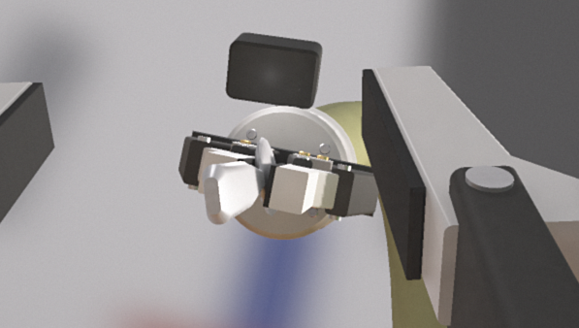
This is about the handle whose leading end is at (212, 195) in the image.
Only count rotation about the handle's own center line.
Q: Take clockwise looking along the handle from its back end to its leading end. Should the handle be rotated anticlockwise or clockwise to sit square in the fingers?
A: anticlockwise
